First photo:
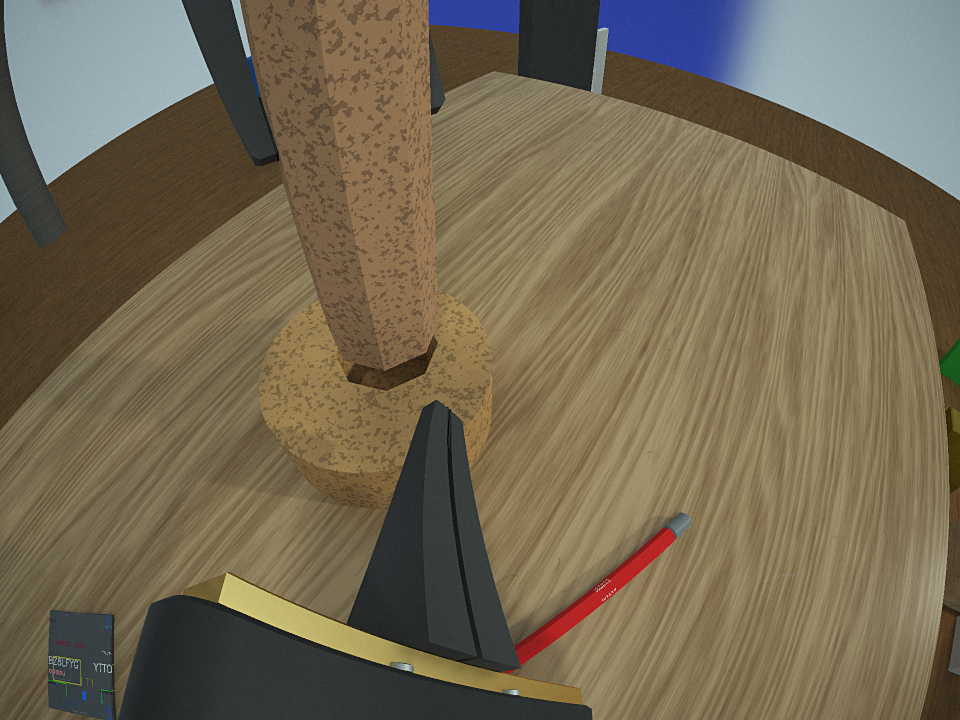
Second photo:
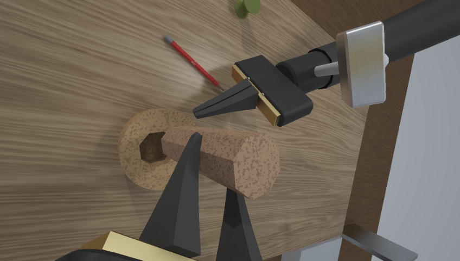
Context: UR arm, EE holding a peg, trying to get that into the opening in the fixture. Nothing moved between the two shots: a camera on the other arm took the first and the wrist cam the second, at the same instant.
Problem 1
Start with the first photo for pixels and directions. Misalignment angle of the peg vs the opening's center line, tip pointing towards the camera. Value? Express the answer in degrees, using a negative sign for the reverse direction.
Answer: -4.5

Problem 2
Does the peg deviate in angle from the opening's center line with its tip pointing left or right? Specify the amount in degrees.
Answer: 1.0 degrees left

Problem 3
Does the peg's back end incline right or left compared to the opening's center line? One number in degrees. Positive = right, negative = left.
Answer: 1.0

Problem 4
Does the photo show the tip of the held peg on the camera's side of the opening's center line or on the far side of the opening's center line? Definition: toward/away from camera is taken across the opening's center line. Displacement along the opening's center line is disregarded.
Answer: camera's side

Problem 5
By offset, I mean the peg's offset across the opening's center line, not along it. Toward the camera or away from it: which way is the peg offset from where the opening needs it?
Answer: Toward
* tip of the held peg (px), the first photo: [383, 323]
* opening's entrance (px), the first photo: [386, 348]
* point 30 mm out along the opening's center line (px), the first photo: [374, 297]
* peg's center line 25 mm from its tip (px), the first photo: [374, 273]
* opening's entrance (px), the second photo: [158, 149]
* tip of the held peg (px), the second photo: [178, 142]
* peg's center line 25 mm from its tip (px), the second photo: [187, 145]
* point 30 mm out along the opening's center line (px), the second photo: [165, 154]
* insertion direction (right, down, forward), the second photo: [-0.55, -0.12, 0.83]
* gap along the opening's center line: 33.7 mm
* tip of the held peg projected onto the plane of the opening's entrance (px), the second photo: [169, 138]
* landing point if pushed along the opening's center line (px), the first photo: [397, 380]
